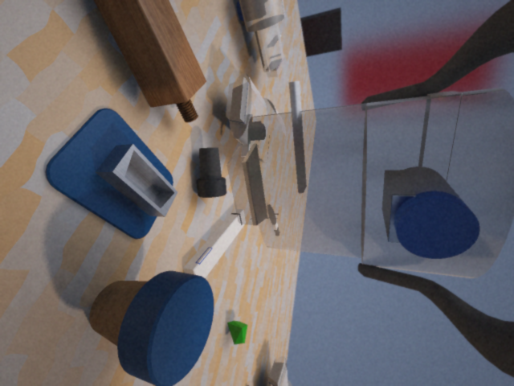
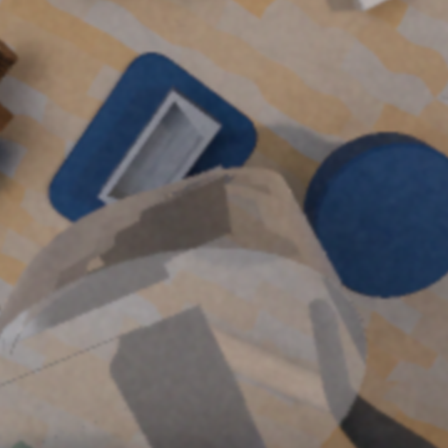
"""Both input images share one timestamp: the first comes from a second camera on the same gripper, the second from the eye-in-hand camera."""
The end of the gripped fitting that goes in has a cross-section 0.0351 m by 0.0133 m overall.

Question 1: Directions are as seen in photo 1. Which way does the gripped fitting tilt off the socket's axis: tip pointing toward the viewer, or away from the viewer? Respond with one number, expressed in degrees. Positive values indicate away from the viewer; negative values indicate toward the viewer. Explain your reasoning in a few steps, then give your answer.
If it were straight, the gripped fitting would be seen about 63° from end-on
It's seen about 63° from end-on
Its rear end leans 63 - 63 = 0°
=> 0
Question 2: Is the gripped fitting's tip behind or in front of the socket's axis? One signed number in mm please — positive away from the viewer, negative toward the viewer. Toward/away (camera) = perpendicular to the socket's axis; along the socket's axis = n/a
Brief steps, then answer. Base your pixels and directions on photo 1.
Photo 1: tip at x=239, y=188, socket at x=150, y=183
Photo 2: tip at x=163, y=219, socket at x=158, y=162
Let g be the gap along the axis, d the offset away from photo 1's camera, and s the offset downward in photo 1
s ≈ 2.1 mm
In photo 1 it looks 35.0 mm out along the axis: 0.69 g + 0.72 d - 0.01 s = 35.0
In photo 2 it looks 13.1 mm out along the axis: 0.23 g - 0.97 d - 0.11 s = 13.1
Solving: g = 52.2 mm, d = -1.4 mm
=> -1.4
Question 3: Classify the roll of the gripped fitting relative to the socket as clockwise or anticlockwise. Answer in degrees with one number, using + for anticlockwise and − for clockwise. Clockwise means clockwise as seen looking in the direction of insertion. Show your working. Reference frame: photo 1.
Across its tip, its midline runs from x=232, y=151 to x=245, y=221
Matched to the socket, that would run from x=223, y=163 to x=251, y=208
So it's rolled about 30° clockwise
=> -30
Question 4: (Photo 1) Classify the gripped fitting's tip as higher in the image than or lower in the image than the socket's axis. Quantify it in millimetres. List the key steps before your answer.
Tip at x=239, y=188, socket at x=150, y=183
Gap along the axis ≈ 52.5 mm
Pushed straight in, it lands at x=148, y=187
Its miss has a component of 4.1 px toward the bottom of the picture
Scale that way ≈ 1.93 px/mm
Offset = 4.1 / 1.93 = 2.1 mm
=> 2.1 mm lower
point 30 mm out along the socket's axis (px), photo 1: x=198, y=183
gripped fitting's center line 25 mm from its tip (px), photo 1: x=296, y=189
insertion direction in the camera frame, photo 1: [-0.93, -0.02, 0.38]
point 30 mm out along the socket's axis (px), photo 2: x=156, y=188
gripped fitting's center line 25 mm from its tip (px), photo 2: x=161, y=256
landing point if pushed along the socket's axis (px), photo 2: x=165, y=167
